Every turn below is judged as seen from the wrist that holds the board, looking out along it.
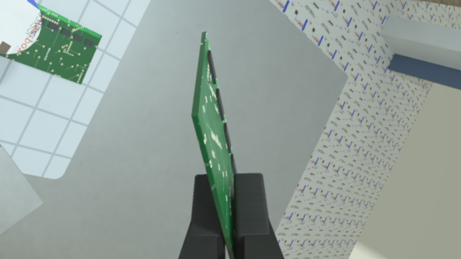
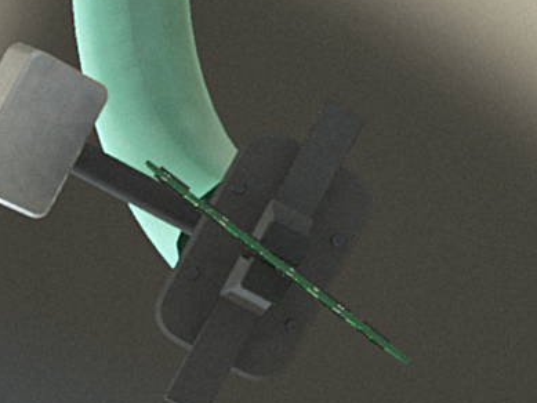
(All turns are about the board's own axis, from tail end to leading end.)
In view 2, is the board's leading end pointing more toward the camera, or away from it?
toward
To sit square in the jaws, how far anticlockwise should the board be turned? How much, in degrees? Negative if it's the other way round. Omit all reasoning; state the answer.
-9
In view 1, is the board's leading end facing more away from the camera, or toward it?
away
